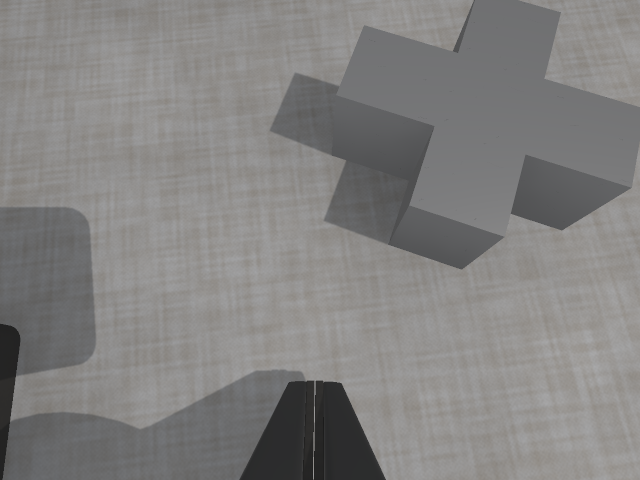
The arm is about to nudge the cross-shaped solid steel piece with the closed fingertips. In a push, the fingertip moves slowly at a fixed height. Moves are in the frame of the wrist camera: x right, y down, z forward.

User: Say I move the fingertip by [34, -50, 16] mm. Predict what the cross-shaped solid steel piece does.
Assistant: It slides along with almost no turn.

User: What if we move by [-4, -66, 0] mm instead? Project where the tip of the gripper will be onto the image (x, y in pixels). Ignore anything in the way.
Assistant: [298, 132]

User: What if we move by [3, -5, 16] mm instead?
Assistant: [325, 354]
